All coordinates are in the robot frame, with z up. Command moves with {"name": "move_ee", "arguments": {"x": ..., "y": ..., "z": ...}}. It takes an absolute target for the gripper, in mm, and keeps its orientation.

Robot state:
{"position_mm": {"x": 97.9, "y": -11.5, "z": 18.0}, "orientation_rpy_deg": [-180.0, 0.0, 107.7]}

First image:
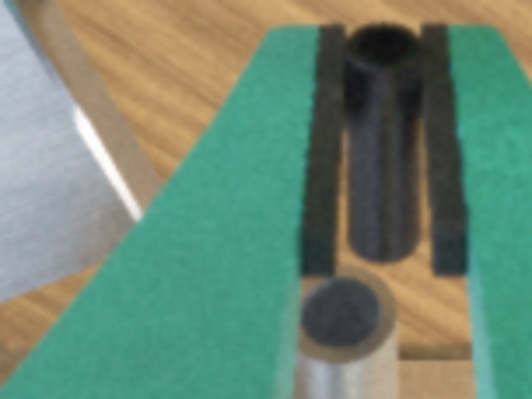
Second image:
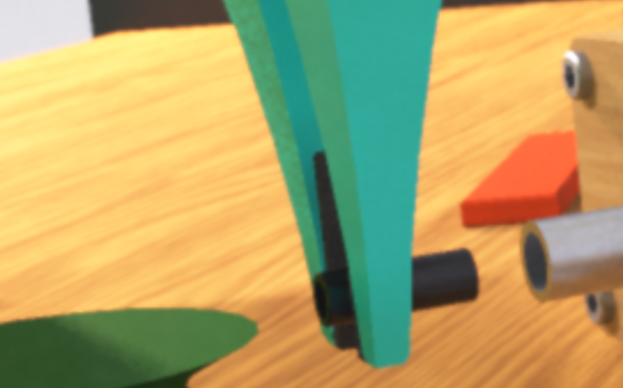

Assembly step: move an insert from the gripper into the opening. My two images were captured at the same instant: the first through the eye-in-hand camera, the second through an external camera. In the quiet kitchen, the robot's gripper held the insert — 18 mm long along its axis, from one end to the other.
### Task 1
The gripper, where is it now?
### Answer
{"x": 97.9, "y": -11.5, "z": 18.0}
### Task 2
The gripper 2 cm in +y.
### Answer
{"name": "move_ee", "arguments": {"x": 97.9, "y": 8.5, "z": 18.0}}
